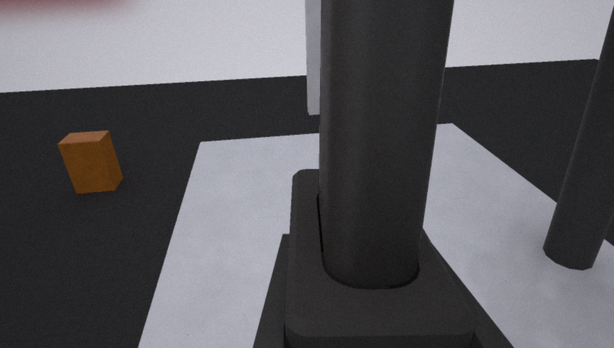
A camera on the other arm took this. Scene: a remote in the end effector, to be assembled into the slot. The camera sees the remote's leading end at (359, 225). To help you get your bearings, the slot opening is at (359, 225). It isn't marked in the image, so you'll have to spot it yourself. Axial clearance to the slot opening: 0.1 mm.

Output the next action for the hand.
It's lined up and straight, so slide it straight in.

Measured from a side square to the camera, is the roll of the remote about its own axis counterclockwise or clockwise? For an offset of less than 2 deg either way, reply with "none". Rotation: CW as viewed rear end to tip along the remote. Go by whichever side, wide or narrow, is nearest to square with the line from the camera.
counterclockwise
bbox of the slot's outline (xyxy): [316, 186, 418, 289]
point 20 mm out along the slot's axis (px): (364, 145)
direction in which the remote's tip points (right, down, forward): [0.00, 0.92, 0.39]
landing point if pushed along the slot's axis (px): (359, 225)
